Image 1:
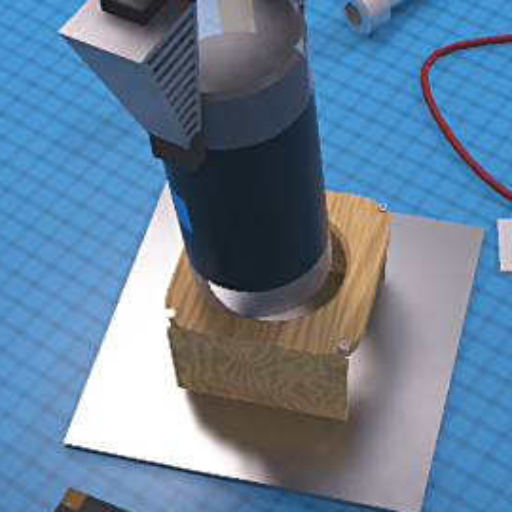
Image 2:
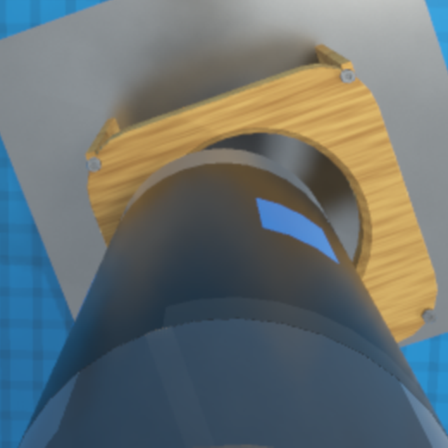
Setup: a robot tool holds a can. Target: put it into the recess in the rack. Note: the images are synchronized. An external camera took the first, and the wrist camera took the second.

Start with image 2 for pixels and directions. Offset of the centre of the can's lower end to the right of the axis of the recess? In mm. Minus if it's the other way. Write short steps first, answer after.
Leading end at (223,254), recess at (259,236)
Gap along the axis ≈ 10.0 mm
Pushed straight in, it lands at (222,238)
Its miss has a component of 37.7 px to the left
Scale that way ≈ 3.52 px/mm
Offset = 37.7 / 3.52 = 10.7 mm
Answer: -10.7

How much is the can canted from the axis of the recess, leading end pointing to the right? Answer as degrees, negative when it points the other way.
+1

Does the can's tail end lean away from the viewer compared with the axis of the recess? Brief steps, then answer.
Leading end at (223,254)
50 mm back along its center line: (227,357)
If it were straight, that would be at (232,374)
The difference has a component of 17.3 px toward the viewer
At about 4.99 px/mm, that's 17.3 / 4.99 = 3.5 mm
Its tail end leans asin(3.5 / 50) = 4° that way, so its leading end points away from the viewer
Answer: no
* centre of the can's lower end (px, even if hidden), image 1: (261,263)
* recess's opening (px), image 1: (276,261)
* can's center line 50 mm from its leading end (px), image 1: (246,177)
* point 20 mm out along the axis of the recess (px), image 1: (274,229)
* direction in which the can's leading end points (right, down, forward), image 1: [0.11, 0.51, 0.86]
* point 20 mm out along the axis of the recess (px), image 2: (267,270)
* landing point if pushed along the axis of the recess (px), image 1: (263,279)

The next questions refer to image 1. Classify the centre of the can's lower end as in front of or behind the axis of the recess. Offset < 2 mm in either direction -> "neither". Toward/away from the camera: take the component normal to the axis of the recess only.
in front
